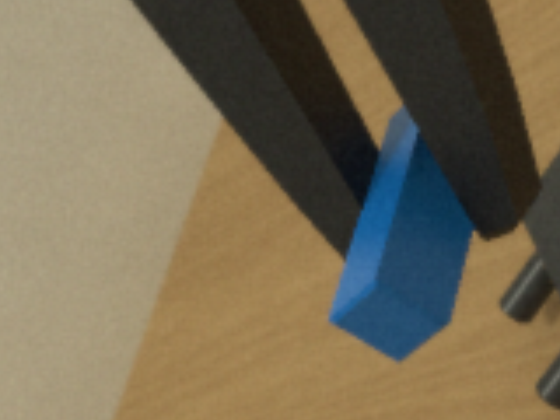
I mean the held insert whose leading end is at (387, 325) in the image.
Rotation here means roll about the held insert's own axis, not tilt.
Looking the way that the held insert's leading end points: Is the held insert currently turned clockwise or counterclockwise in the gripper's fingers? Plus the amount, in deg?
20° clockwise

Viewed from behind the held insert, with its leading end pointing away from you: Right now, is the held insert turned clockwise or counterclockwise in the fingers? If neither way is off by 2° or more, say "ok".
Clockwise

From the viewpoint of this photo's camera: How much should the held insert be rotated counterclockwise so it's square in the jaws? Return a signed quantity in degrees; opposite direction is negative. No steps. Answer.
-20

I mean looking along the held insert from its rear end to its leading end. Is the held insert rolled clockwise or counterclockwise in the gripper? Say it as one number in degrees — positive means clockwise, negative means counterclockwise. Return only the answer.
20
